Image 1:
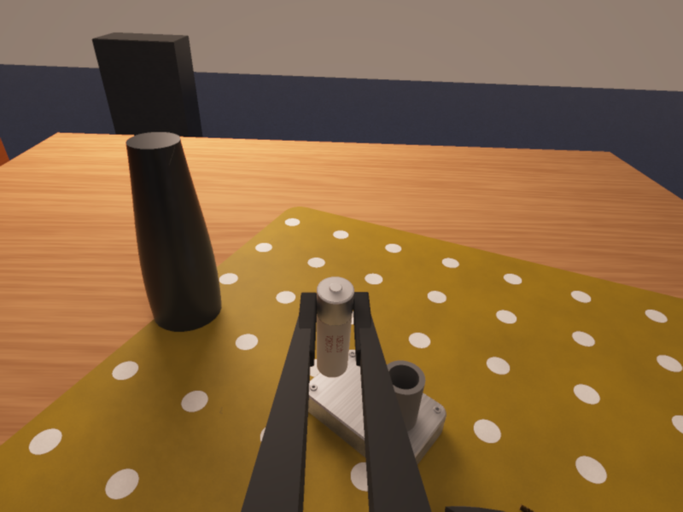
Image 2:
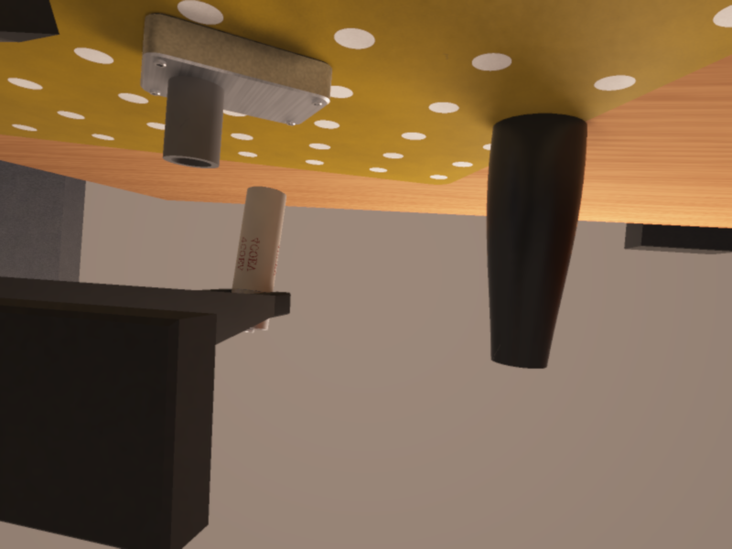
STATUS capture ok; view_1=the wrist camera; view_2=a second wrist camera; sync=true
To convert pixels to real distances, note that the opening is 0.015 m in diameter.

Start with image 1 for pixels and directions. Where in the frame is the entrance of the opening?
(403, 376)

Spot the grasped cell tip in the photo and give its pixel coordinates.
(332, 364)

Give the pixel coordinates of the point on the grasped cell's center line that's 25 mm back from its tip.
(333, 330)

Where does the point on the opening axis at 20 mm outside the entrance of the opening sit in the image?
(408, 347)

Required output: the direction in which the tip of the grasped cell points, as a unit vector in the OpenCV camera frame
[-0.04, 0.74, 0.67]

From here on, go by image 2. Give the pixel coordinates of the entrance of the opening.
(191, 162)

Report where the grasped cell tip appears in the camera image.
(267, 192)

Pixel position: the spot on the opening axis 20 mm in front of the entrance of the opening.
(187, 213)

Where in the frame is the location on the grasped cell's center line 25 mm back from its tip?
(257, 258)

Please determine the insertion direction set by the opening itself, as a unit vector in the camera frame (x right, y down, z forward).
[0.08, -1.00, -0.02]

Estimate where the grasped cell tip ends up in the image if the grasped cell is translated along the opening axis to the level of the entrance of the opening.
(269, 162)

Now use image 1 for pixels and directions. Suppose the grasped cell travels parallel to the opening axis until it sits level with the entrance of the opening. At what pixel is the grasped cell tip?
(331, 380)

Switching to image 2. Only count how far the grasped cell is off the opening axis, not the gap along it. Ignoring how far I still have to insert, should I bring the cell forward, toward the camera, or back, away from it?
I should bring it back.

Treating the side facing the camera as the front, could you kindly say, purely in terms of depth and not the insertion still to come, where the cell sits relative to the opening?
In front of it

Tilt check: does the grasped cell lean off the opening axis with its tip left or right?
right

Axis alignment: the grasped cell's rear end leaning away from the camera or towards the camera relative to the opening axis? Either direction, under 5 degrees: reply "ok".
towards

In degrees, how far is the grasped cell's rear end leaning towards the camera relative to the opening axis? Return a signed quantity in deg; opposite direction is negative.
7.3

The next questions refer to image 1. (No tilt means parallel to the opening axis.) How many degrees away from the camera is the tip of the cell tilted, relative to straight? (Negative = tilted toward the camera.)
8.4°

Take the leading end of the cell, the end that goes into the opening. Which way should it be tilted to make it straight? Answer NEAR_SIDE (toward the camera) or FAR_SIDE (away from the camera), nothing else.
NEAR_SIDE

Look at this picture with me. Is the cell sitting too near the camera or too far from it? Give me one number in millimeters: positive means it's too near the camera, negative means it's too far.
+8 mm

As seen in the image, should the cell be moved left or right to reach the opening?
Right

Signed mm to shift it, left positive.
-34 mm
